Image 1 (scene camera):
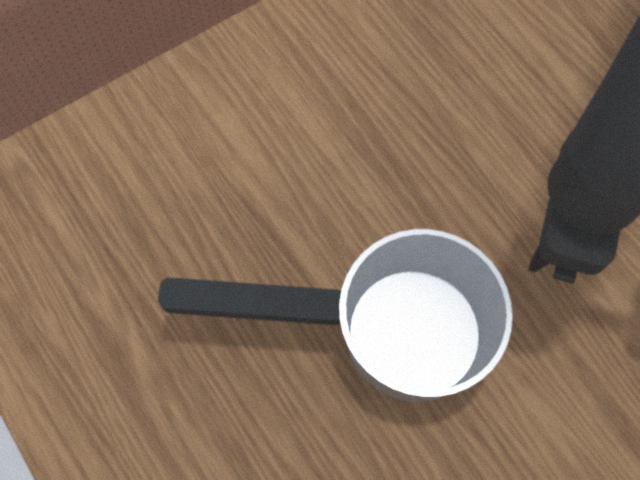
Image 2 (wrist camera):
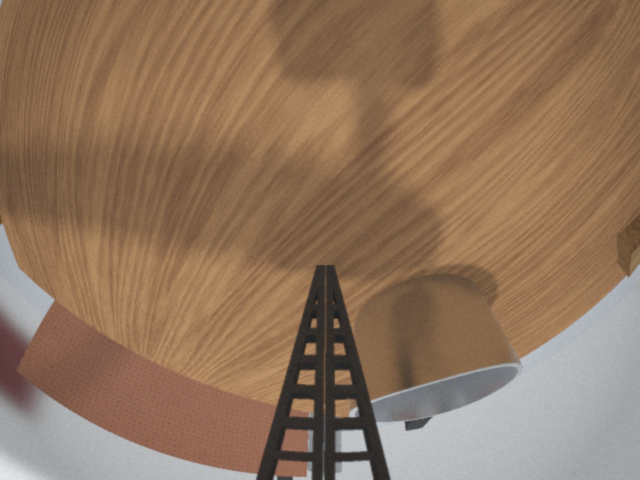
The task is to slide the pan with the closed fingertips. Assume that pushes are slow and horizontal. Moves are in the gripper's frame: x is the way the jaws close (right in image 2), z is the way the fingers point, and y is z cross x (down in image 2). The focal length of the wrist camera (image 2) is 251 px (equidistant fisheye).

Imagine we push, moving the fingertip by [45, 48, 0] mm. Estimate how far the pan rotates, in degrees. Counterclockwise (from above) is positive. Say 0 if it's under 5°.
0

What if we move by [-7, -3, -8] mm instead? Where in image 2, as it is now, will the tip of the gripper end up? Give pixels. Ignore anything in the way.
[311, 275]

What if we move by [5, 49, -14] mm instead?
[333, 340]

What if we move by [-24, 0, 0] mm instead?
[277, 268]

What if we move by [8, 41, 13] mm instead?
[337, 298]
